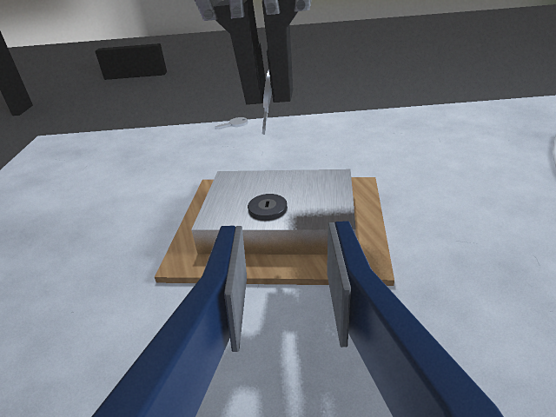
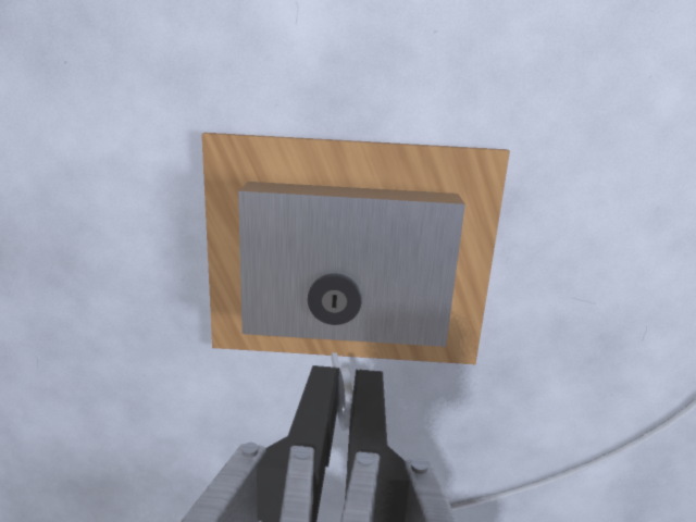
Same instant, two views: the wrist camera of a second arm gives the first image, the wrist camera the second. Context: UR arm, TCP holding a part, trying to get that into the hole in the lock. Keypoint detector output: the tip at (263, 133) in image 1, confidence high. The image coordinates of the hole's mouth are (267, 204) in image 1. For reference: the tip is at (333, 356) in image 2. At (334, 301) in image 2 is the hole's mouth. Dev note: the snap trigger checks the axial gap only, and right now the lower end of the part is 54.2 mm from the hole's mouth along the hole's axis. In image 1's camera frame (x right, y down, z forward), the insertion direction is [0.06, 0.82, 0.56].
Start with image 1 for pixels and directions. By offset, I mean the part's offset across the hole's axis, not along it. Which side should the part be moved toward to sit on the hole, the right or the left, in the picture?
left
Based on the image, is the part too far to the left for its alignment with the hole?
No
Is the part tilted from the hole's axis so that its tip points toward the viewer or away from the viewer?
Away
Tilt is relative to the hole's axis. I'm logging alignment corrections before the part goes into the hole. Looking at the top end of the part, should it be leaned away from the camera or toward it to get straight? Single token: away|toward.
away
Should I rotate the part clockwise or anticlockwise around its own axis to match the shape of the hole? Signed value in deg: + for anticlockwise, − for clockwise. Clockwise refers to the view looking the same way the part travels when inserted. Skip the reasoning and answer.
0
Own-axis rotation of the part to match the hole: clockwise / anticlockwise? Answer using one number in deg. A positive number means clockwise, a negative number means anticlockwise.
0
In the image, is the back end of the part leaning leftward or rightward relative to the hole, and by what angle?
Rightward, 11°
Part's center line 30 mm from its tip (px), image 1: (268, 88)
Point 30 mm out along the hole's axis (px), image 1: (263, 167)
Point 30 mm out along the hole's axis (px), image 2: (330, 329)
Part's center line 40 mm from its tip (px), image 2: (349, 416)
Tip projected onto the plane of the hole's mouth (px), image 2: (339, 300)
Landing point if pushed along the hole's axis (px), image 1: (271, 203)
